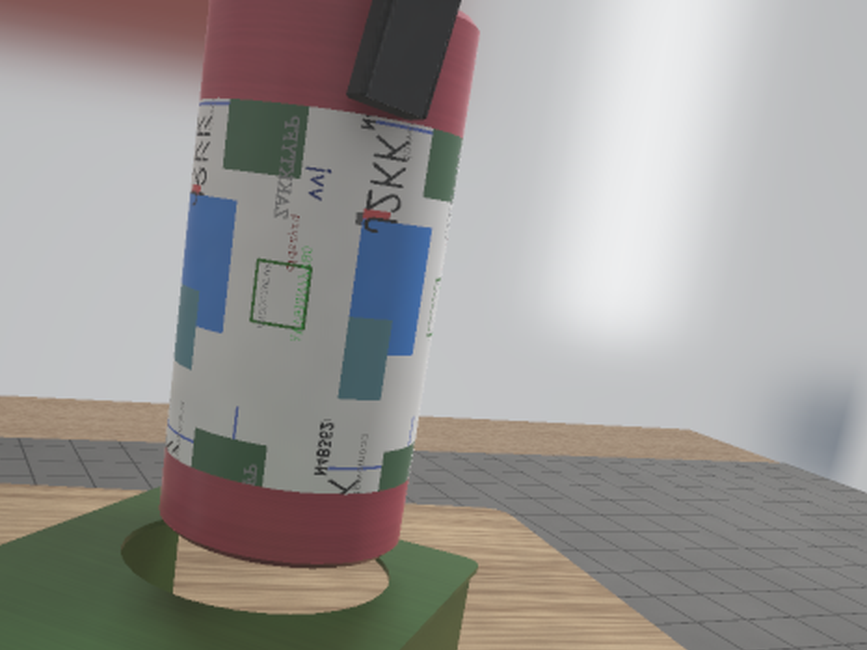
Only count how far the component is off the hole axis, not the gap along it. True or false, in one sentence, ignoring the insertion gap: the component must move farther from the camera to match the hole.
False, it must not move farther from the camera.

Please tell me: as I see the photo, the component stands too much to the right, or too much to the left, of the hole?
Too much to the right

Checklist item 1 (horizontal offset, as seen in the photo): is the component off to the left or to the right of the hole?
Right
